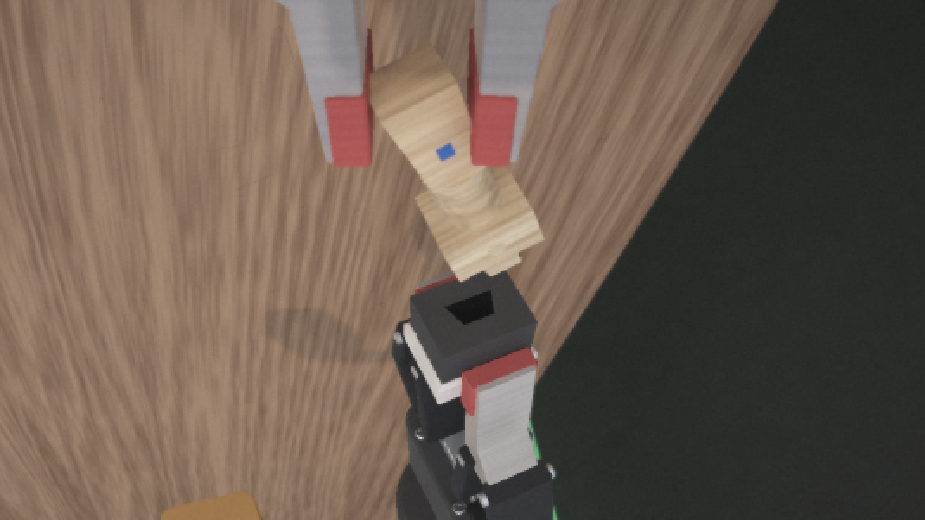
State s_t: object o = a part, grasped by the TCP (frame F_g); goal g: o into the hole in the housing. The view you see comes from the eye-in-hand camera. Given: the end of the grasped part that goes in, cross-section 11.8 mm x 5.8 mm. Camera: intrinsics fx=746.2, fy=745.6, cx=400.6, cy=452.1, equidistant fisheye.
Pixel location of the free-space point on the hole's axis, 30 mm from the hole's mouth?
[480, 238]

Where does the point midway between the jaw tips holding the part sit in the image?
[421, 126]

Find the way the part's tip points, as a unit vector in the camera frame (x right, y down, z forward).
[0.35, 0.23, 0.91]

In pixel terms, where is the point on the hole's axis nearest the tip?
[480, 243]

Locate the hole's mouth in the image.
[473, 308]

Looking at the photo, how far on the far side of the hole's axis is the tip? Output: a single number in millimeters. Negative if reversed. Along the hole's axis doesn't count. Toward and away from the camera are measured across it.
-4

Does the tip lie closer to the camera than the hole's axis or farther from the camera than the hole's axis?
Closer

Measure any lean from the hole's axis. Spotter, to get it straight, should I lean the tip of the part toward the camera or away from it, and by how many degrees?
Toward the camera, 10.2°

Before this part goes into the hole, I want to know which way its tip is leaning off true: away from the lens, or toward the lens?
Away from the lens

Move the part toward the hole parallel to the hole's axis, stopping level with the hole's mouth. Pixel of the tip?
[491, 324]

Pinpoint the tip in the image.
[501, 260]

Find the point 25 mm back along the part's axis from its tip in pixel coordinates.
[471, 202]

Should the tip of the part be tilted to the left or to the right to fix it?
The tip should be tilted to the left.

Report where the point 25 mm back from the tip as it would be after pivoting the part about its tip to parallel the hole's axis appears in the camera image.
[511, 187]

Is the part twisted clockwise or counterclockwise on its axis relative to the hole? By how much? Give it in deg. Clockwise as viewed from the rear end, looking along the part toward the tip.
3.9 degrees clockwise
